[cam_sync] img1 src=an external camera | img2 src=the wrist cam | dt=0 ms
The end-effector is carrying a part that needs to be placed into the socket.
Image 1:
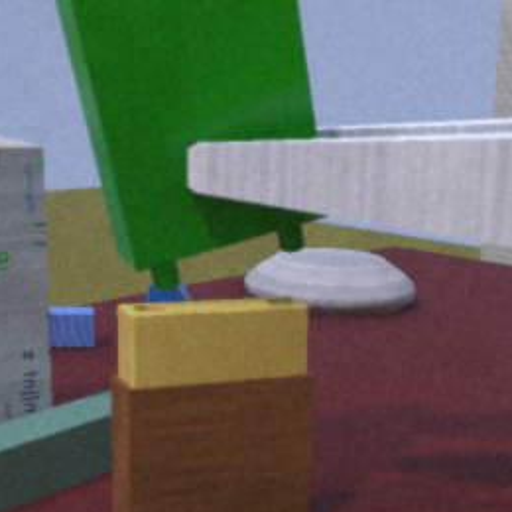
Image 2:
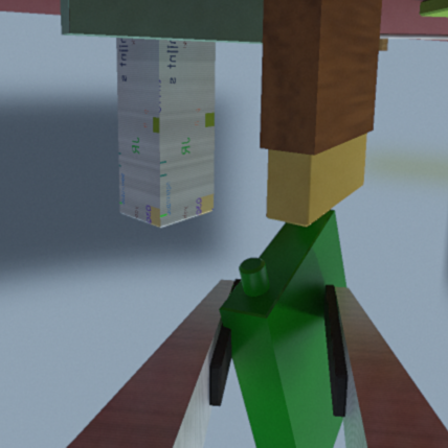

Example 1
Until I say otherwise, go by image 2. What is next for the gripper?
Swing the part's tail end 11° to the left and 11° toward the viewer, pivoting on its tip. Move the part 9.3 mm to the right and 3.0 mm away from the viewer. Then push it straight in.
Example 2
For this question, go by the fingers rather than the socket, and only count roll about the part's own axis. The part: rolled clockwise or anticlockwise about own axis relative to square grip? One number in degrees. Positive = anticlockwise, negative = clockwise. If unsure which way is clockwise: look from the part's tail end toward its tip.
+22
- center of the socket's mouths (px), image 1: x=215, y=304
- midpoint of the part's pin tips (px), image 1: x=232, y=266
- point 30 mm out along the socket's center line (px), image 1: x=217, y=151
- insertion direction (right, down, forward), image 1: [-0.07, 0.94, 0.32]
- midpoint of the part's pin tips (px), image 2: x=279, y=227
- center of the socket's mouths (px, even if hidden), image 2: x=320, y=200
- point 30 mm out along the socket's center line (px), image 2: x=314, y=319
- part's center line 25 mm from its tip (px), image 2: x=296, y=314
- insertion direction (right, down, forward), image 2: [0.03, -0.99, -0.17]
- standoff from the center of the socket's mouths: 6.1 mm
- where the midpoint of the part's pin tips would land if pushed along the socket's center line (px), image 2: x=279, y=201
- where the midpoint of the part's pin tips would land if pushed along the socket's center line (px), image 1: x=231, y=296
